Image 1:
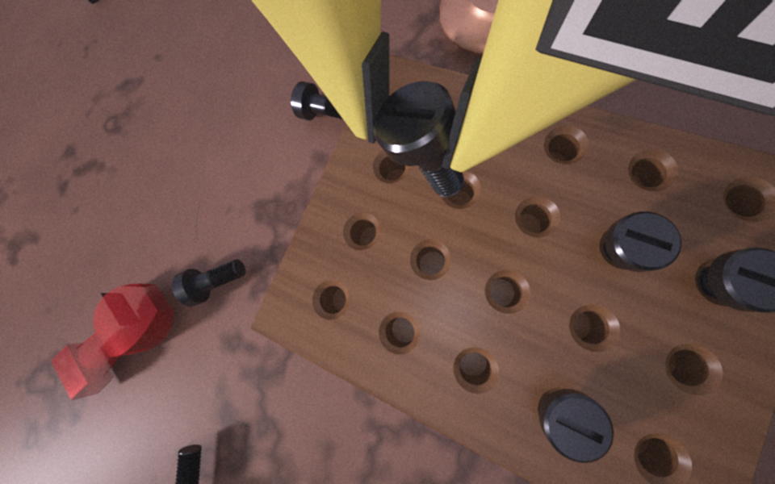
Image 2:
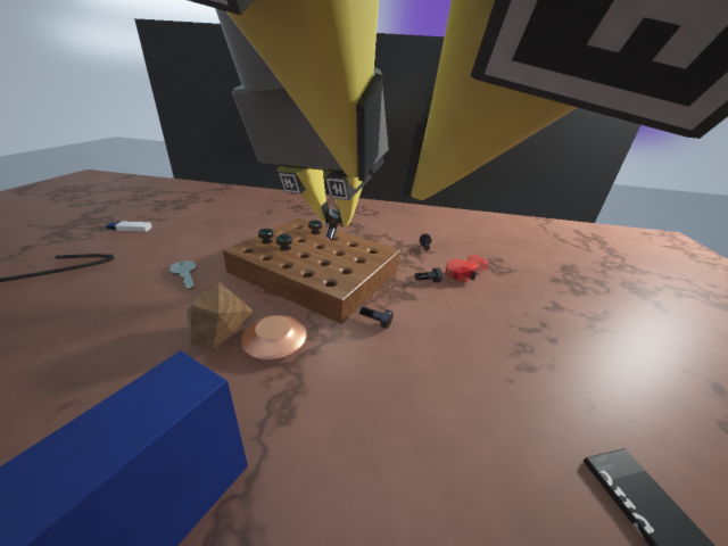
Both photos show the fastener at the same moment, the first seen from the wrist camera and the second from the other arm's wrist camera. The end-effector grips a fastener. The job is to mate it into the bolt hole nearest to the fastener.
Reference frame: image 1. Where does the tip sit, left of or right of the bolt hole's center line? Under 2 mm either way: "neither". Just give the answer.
Left
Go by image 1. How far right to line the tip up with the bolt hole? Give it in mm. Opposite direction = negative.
3
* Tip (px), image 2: [329, 236]
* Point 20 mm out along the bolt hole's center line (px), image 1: [462, 164]
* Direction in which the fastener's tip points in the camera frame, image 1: [0.43, 0.33, 0.84]
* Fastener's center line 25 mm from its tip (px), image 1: [410, 116]
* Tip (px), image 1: [449, 183]
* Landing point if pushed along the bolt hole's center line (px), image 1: [449, 209]
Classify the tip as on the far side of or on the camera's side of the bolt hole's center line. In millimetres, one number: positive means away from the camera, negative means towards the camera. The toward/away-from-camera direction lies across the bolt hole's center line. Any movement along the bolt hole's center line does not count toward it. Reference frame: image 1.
-7
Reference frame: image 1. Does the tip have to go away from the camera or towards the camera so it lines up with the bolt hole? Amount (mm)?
Away, 7 mm
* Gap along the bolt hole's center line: 24 mm
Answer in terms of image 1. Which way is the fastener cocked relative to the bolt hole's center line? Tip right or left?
Right
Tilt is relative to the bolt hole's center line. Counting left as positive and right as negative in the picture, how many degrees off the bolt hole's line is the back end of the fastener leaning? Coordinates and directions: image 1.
16°
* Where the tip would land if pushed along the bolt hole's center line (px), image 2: [329, 259]
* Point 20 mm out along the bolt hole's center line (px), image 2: [324, 243]
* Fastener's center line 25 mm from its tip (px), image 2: [336, 214]
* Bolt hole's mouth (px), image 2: [324, 262]
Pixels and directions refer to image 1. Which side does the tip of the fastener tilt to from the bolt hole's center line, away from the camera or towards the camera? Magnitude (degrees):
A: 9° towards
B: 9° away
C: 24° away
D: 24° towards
A
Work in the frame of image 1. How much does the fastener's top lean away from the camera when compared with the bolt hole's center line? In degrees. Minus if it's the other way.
9
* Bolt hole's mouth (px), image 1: [460, 189]
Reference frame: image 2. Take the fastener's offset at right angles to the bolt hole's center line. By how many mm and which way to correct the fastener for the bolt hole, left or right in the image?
5 mm left
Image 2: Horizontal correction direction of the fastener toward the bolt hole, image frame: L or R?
L
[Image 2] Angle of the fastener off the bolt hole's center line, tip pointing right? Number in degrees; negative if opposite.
-13
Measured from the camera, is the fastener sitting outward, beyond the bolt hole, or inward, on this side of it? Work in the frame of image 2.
Outward
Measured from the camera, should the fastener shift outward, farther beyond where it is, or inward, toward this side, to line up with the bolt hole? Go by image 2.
Inward
